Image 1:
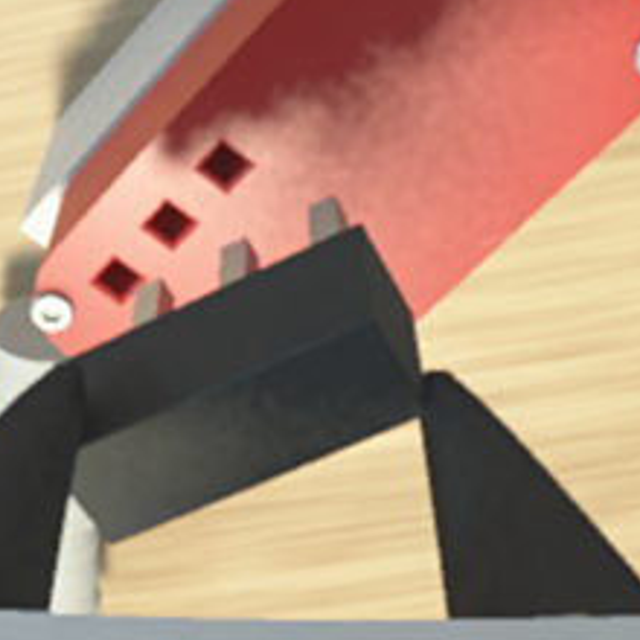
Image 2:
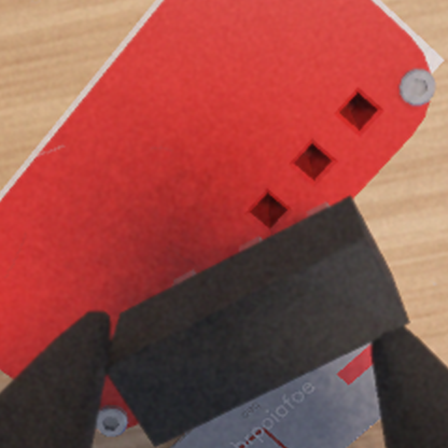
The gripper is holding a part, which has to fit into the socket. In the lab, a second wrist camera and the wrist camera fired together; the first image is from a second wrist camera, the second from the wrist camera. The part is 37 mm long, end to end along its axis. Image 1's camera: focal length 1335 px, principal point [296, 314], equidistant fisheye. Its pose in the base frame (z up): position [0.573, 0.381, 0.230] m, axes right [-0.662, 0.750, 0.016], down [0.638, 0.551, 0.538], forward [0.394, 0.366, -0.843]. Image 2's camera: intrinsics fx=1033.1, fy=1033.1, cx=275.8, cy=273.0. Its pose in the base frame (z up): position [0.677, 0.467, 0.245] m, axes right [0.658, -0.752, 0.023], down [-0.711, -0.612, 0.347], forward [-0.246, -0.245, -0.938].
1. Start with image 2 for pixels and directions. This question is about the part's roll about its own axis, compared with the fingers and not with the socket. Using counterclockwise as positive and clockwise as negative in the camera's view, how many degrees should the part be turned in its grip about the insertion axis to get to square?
-29.6°
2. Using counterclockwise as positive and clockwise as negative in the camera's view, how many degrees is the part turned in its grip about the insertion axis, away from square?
+29.6°
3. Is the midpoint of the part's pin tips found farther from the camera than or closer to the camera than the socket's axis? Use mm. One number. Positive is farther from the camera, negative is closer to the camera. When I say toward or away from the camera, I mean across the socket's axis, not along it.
7.3
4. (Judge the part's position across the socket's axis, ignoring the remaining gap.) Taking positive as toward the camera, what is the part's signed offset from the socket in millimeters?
-7.3 mm
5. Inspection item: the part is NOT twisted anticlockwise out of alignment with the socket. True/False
True
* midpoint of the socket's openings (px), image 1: [169, 225]
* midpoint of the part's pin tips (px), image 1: [240, 252]
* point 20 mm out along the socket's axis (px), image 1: [159, 300]
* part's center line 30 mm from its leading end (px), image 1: [234, 398]
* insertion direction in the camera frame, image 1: [-0.02, -0.54, 0.84]
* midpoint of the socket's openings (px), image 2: [313, 163]
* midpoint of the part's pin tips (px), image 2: [254, 250]
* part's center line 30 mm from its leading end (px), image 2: [255, 324]
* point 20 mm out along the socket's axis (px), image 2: [320, 193]
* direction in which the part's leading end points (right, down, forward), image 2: [-0.02, -0.35, 0.94]
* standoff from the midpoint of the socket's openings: 22.7 mm
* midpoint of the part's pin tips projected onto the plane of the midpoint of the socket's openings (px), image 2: [254, 209]
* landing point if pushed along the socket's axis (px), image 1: [243, 170]
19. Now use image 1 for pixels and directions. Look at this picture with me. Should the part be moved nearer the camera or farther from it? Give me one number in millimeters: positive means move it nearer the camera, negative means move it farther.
-9.6 mm
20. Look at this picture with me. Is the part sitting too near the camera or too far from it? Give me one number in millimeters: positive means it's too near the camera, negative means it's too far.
+9.6 mm
